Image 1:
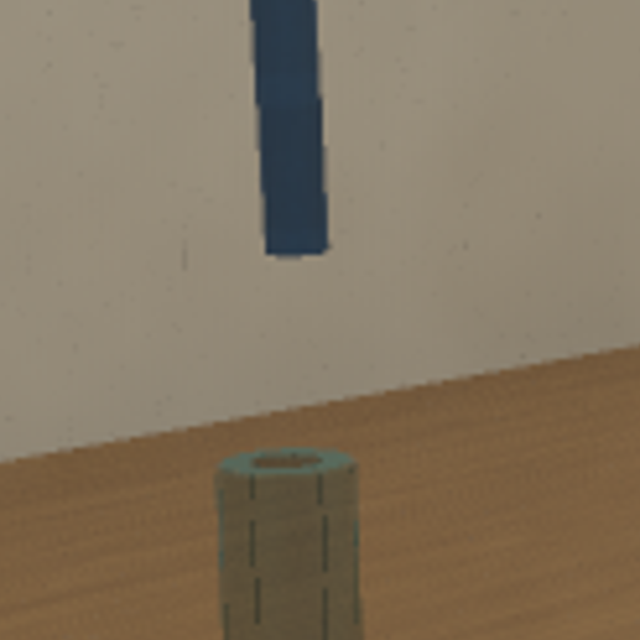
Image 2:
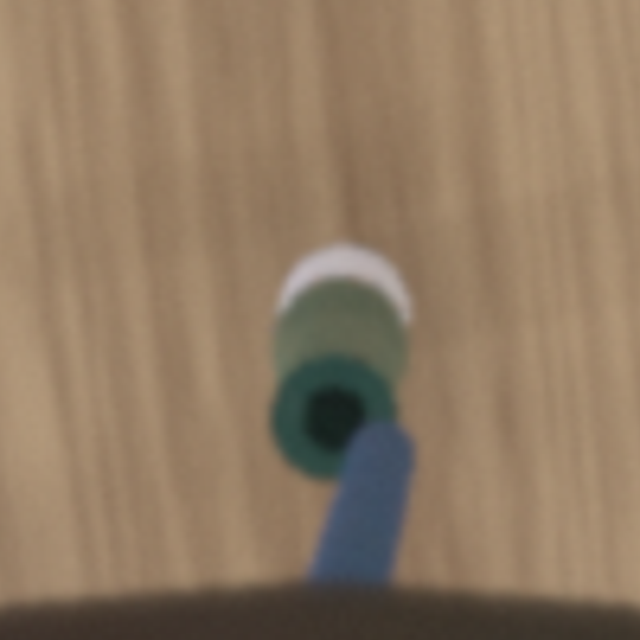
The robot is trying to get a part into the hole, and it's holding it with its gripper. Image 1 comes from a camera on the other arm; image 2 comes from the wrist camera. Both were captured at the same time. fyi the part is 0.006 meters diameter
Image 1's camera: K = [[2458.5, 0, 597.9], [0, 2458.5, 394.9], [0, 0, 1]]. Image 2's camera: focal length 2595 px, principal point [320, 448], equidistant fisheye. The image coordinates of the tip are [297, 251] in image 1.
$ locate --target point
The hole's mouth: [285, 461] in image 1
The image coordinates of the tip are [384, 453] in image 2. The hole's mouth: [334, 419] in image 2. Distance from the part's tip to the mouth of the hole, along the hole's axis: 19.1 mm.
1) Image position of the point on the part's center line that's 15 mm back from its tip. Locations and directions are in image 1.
[288, 90]
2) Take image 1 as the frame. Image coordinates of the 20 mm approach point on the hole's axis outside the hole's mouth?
[277, 247]
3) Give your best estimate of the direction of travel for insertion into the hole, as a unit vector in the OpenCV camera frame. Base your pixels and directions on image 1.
[0.02, 0.98, 0.17]
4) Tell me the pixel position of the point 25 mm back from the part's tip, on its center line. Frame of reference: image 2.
[369, 505]
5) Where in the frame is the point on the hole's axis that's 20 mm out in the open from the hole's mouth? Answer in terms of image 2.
[331, 454]
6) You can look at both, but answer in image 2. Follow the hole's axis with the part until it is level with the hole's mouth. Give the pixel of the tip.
[383, 420]
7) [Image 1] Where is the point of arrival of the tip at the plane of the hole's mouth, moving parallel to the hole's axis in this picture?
[304, 451]
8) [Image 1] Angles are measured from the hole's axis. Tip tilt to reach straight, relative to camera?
2.7° toward the camera.
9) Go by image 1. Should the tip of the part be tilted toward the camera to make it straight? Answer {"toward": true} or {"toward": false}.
{"toward": true}
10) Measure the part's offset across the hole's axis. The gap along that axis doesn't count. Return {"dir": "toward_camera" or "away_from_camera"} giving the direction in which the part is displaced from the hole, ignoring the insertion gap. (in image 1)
{"dir": "away_from_camera"}
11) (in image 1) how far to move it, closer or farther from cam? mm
closer, 4.4 mm
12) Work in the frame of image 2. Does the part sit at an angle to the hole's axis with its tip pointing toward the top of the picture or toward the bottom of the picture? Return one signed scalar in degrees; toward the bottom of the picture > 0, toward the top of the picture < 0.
0.0
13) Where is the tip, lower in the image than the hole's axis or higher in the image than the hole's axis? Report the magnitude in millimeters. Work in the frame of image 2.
Lower, 0.1 mm
